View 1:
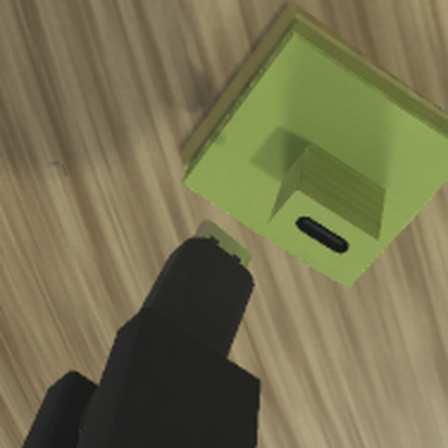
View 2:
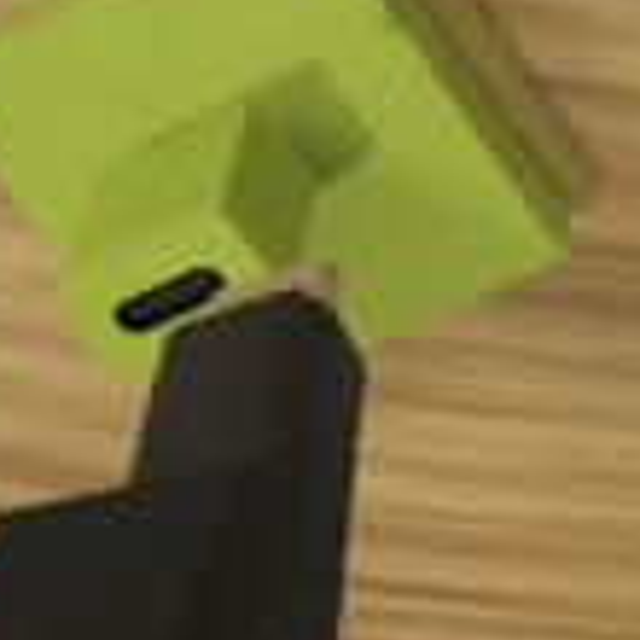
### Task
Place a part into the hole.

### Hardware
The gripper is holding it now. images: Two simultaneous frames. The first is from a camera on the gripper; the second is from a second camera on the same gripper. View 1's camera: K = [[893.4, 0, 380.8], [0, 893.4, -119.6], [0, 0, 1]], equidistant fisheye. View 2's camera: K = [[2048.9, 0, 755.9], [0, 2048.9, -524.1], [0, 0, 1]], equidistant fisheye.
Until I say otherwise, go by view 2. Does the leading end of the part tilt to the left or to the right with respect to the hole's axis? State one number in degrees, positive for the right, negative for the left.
-1
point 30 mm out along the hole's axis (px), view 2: [76, 616]
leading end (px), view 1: [225, 241]
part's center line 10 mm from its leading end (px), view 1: [205, 284]
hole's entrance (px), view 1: [322, 235]

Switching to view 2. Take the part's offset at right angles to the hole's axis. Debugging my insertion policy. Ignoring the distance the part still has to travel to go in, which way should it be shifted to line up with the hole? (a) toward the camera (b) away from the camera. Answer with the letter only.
b

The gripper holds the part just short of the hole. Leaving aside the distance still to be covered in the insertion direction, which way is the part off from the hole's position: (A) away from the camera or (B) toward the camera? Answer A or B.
B
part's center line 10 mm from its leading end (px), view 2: [258, 390]
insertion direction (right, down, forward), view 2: [-0.08, -0.20, 0.98]

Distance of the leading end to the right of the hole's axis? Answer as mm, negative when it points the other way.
6

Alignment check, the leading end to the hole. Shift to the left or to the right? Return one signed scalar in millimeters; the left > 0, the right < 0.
6

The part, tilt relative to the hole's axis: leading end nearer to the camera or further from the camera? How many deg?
1° further
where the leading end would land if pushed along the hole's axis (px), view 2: [298, 197]
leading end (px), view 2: [277, 288]
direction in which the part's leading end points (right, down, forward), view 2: [-0.10, -0.19, 0.98]

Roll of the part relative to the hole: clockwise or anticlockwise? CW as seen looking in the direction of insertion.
clockwise
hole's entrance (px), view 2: [169, 301]
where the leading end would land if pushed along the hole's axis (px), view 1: [241, 201]

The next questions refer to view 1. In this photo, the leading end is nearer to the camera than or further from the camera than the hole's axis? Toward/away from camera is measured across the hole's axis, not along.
nearer

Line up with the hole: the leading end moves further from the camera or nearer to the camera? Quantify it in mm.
1 mm further
